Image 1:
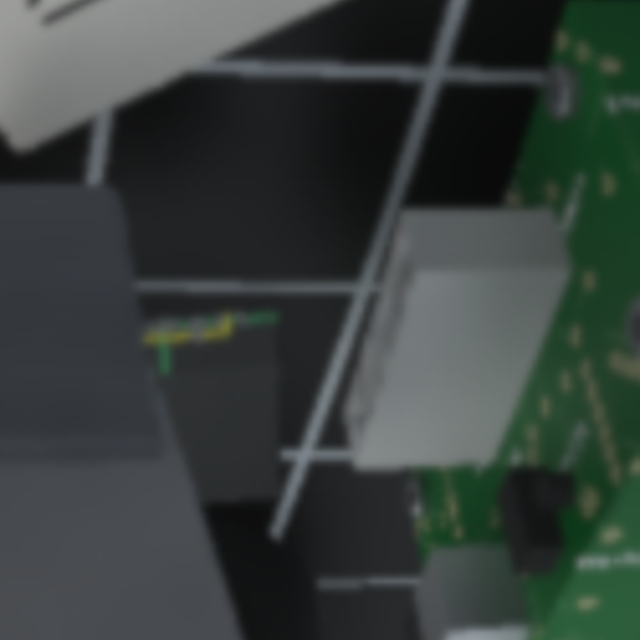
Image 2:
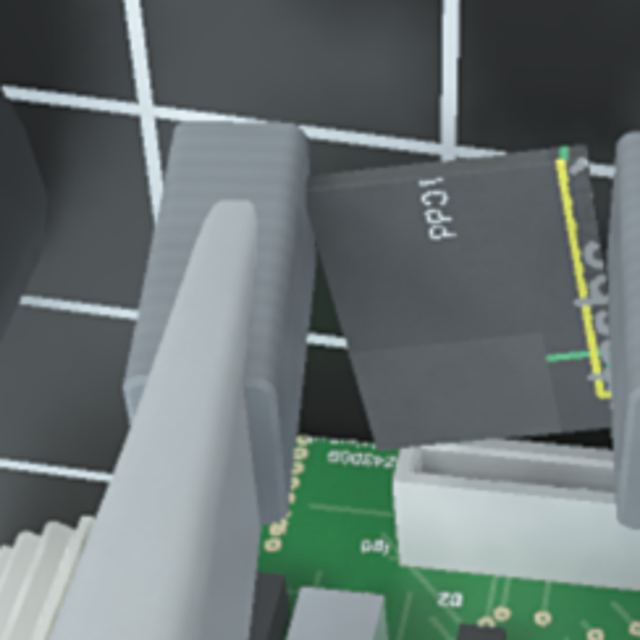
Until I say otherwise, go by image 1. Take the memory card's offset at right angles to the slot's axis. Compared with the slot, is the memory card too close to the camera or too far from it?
Too far
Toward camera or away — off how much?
0.7 mm away from the camera.
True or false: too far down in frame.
True
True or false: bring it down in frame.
False
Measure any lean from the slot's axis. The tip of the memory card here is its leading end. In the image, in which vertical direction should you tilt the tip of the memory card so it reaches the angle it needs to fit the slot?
Down
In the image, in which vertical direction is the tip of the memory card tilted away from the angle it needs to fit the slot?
Up
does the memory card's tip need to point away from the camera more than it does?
yes
